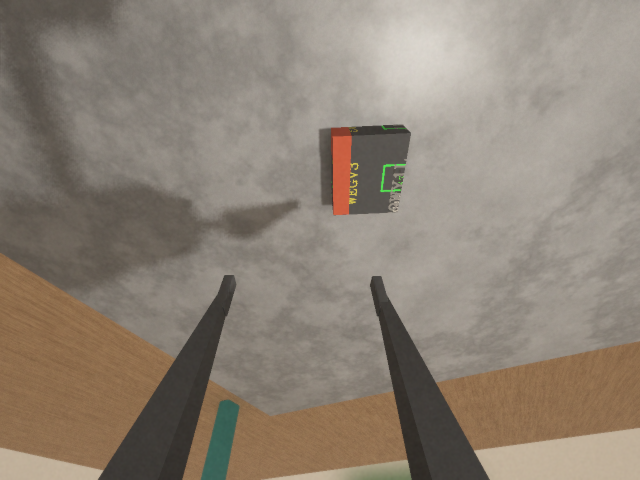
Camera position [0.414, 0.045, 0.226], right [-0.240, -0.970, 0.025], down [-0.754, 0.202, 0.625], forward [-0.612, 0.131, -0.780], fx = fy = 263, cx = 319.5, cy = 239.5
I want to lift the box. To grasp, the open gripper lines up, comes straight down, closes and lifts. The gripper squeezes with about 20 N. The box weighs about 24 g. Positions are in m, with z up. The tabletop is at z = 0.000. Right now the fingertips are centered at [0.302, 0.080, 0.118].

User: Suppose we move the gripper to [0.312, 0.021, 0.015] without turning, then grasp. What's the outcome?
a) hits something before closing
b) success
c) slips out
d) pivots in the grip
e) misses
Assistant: b
